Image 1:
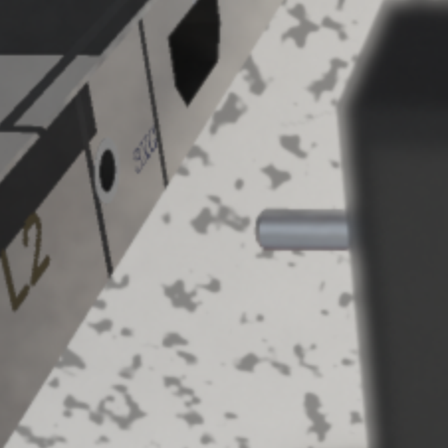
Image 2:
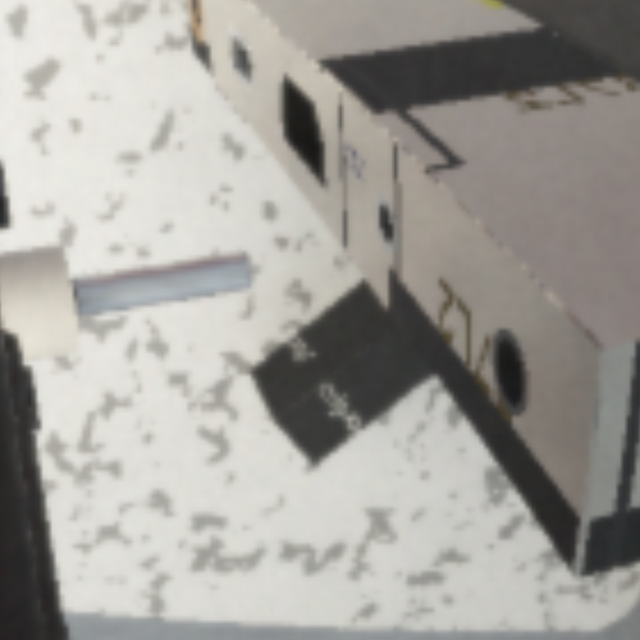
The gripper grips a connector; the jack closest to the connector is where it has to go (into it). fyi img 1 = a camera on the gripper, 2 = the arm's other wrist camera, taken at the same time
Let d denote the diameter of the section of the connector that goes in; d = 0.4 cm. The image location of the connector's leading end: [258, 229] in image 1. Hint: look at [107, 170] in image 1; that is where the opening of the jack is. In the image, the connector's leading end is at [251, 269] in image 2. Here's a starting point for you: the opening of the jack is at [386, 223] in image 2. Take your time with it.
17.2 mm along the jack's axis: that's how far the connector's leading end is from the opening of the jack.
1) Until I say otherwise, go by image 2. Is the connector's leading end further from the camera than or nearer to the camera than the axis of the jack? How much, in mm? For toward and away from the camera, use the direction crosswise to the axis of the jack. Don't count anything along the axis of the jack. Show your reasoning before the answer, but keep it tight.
Image 2: leading end at [251, 269], jack at [386, 223]
Image 1: leading end at [258, 229], jack at [107, 170]
Let g be the gap along the axis, d the offset away from image 2's camera, and s the offset downward in image 2
s ≈ 2.3 mm
In image 2 it looks 13.9 mm out along the axis: 0.95 g + 0.3 d = 13.9
In image 1 it looks 5.5 mm across the axis (down is positive): -0.82 d - 0.57 s = 5.5
Solving: g = 17.3 mm, d = -8.3 mm
Answer: 8.3 mm nearer
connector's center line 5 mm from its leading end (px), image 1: [311, 229]
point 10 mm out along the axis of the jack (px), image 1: [206, 171]
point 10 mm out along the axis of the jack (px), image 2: [297, 238]
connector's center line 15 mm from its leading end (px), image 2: [101, 293]
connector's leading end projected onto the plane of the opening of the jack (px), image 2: [413, 241]
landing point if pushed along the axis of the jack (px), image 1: [79, 227]
